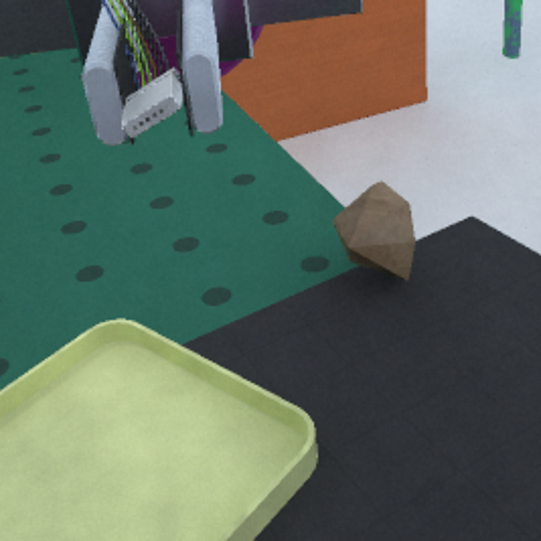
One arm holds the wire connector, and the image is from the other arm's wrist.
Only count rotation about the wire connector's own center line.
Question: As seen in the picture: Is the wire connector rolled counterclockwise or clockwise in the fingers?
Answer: Counterclockwise

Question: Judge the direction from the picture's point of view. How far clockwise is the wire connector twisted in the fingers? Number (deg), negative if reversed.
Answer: -27
